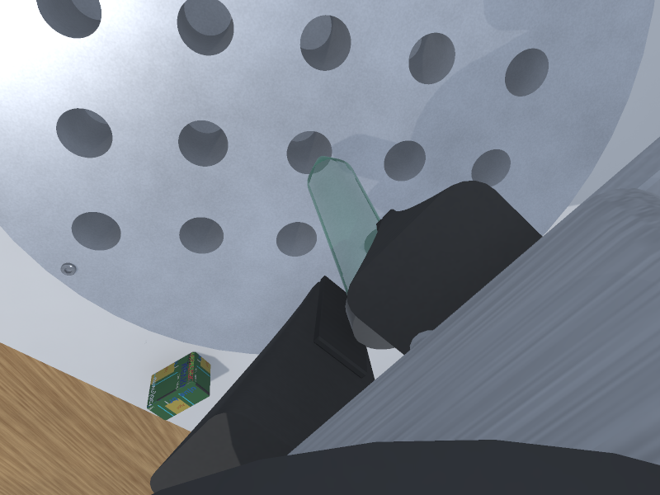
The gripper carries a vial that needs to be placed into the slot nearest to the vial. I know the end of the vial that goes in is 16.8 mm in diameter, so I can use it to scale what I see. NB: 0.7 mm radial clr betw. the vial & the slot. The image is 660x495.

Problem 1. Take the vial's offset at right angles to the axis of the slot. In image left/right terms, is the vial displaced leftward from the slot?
No

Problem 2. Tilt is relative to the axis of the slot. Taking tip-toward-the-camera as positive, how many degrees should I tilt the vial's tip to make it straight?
-4 degrees

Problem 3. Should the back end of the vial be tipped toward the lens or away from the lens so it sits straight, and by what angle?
Toward the lens, 4°

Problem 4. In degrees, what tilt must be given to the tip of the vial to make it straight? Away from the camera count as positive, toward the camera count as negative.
+4°

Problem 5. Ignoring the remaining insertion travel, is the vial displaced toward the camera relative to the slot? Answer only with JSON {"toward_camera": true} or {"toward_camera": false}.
{"toward_camera": true}

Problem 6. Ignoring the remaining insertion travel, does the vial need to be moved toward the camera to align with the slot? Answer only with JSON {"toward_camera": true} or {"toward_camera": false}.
{"toward_camera": false}
